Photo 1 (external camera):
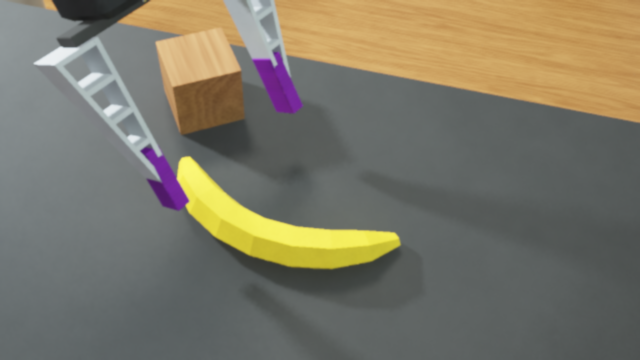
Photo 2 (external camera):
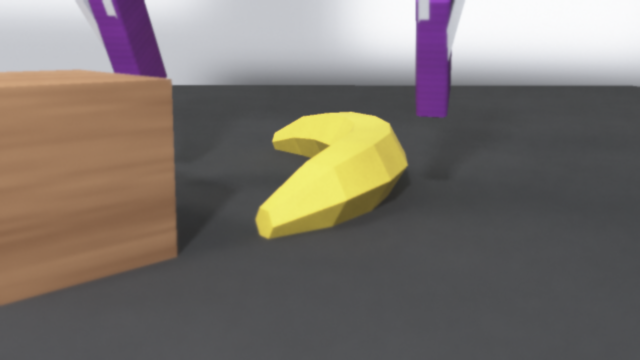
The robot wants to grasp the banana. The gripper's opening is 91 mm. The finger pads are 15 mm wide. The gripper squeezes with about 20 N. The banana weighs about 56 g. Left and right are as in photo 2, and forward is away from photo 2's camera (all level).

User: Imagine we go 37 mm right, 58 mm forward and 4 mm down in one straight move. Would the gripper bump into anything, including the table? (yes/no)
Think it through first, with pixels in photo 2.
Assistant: Path of the gripper's tip: (282, 94) to (378, 92)
Height above the table: 37 mm to 33 mm
Nothing is in the way.
Answer: no
